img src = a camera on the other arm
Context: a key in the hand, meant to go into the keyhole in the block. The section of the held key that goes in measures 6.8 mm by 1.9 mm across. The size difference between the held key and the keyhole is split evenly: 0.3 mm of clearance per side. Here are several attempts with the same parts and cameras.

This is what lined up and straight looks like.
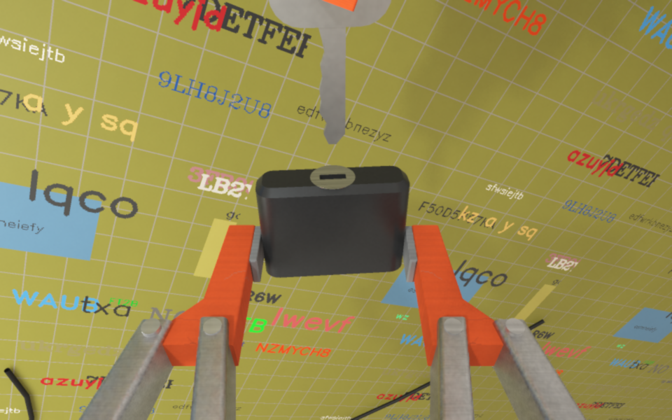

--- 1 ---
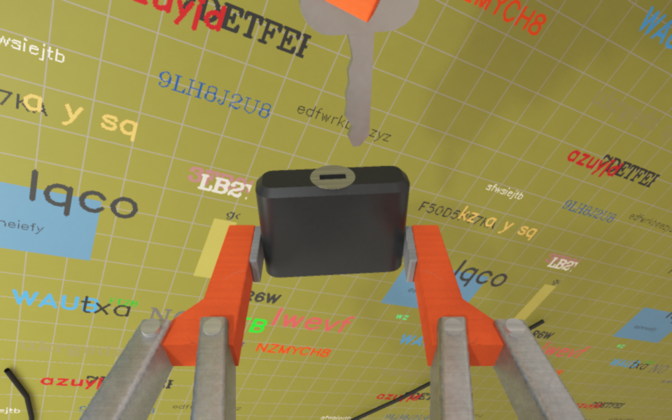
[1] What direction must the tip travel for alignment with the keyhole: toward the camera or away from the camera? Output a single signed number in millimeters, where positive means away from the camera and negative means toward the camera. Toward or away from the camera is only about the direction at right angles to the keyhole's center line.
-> -1.5
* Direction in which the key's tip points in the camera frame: [0.00, 0.79, 0.62]

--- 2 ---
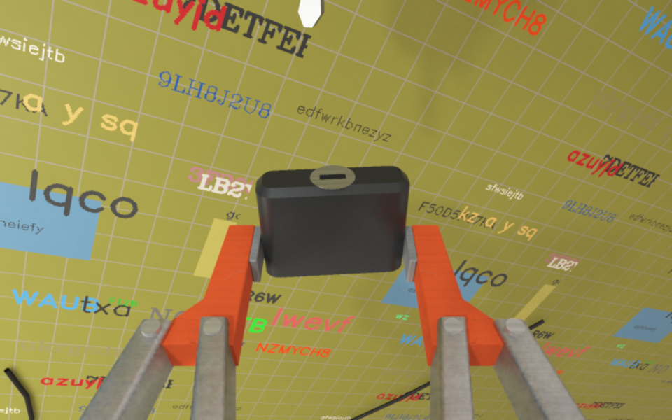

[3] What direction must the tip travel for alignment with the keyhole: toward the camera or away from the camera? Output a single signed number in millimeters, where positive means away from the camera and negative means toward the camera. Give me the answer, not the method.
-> 0.2
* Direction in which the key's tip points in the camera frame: [0.02, 0.83, 0.56]

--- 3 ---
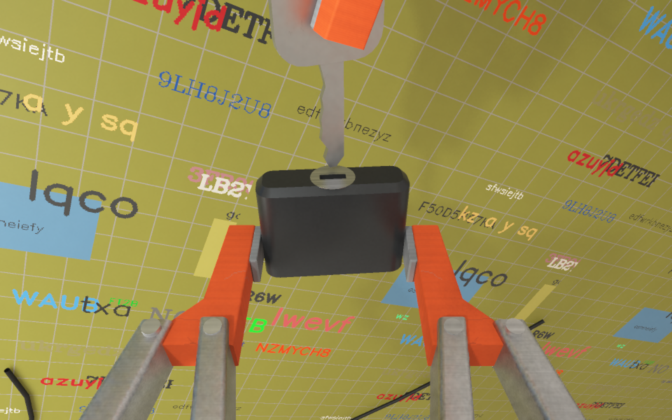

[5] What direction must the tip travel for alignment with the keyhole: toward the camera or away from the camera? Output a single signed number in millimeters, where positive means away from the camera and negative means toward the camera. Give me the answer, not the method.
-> -3.8
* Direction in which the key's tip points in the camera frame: [0.01, 0.80, 0.60]
